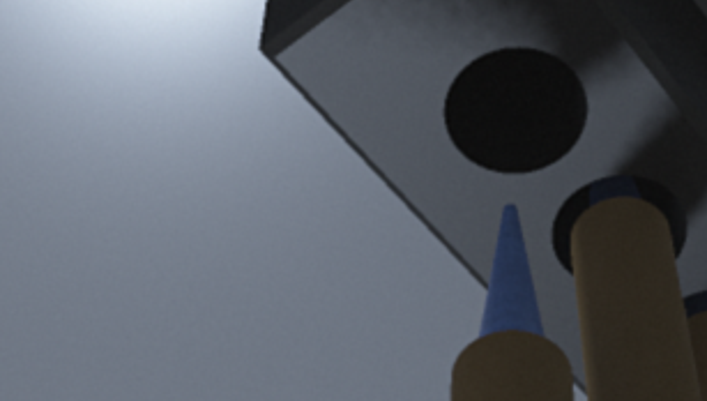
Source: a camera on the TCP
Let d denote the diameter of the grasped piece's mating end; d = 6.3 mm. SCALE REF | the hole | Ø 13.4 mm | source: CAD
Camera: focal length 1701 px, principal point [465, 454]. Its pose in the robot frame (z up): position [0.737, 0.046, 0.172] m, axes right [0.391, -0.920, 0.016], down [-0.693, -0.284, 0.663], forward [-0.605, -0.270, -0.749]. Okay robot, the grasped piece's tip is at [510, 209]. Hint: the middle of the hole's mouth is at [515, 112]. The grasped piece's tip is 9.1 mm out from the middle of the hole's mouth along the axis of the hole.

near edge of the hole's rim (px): [511, 47]
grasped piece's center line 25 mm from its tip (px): [512, 385]
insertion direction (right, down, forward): [-0.02, -0.66, 0.75]
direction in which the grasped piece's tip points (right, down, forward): [0.01, -0.67, 0.75]
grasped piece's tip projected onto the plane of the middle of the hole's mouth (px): [506, 155]

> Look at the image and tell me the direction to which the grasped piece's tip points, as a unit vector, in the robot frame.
[0.01, -0.03, -1.00]

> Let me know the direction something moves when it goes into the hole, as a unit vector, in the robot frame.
[0.00, 0.00, -1.00]

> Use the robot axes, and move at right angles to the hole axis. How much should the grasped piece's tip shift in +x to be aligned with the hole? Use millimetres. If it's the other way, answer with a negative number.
5

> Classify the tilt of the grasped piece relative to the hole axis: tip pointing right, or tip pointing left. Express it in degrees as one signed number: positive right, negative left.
1.7

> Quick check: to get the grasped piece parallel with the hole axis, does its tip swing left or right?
left

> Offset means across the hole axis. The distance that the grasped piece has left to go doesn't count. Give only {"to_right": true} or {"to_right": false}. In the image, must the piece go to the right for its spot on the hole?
{"to_right": true}

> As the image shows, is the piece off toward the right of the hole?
No

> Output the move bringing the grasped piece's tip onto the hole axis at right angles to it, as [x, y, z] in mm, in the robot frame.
[4.5, 1.1, 0.0]

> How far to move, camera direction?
5 mm toward the camera.

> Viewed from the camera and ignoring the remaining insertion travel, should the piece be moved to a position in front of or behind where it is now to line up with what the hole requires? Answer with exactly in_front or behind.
in_front
